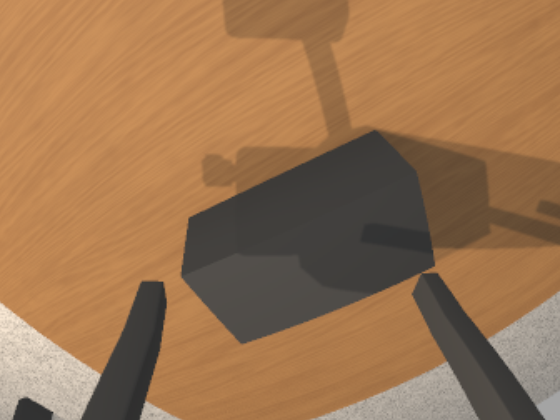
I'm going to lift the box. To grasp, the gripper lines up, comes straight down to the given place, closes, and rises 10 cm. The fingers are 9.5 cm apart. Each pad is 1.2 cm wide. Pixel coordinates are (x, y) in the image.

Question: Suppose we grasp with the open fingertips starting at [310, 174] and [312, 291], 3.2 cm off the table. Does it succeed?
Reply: Yes.
